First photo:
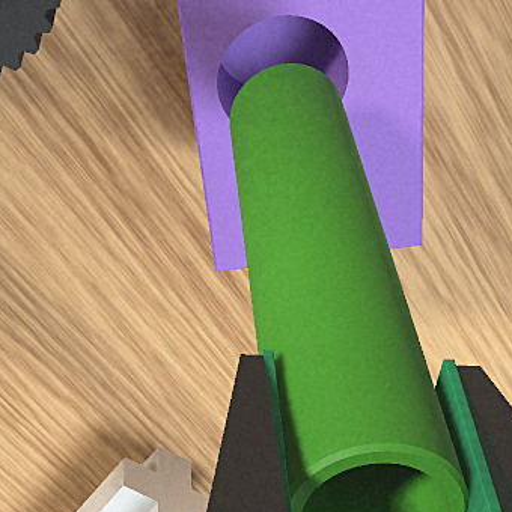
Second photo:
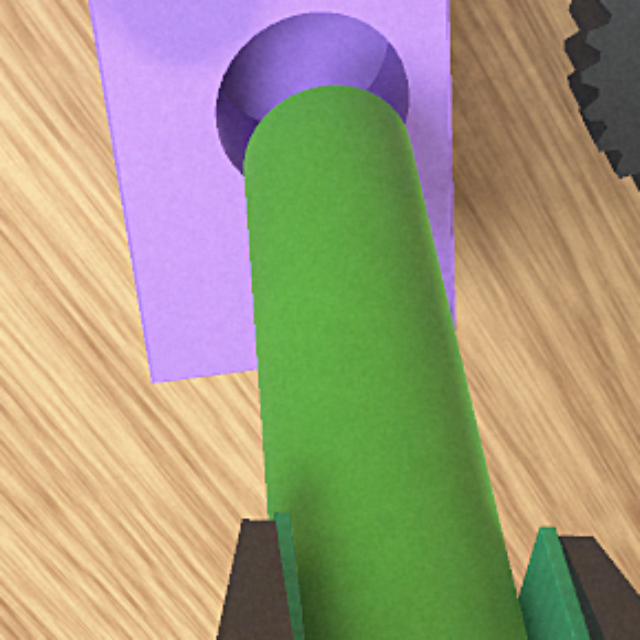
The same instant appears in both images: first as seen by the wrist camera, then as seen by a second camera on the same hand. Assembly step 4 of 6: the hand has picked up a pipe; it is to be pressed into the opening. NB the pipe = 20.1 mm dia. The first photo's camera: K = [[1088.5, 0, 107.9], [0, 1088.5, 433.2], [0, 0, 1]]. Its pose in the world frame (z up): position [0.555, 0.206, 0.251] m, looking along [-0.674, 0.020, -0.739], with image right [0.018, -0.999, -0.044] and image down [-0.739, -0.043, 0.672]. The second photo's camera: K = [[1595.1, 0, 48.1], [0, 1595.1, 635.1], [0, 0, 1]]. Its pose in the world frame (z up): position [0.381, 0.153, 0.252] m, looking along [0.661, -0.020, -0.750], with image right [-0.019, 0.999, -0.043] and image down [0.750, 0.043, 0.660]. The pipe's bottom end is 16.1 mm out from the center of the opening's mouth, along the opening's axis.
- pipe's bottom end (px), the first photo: (286, 118)
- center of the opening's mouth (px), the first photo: (282, 80)
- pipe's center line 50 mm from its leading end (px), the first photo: (318, 266)
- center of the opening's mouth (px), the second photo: (311, 108)
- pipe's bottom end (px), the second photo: (327, 164)
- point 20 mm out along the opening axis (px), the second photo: (325, 177)
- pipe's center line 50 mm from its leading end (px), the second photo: (363, 404)
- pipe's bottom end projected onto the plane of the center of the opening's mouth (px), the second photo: (316, 109)
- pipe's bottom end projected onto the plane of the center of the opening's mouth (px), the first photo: (279, 79)
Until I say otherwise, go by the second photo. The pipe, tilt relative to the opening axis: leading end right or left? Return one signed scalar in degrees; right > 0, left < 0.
1
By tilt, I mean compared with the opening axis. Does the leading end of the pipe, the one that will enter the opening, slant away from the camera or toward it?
toward
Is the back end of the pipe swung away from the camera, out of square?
Yes
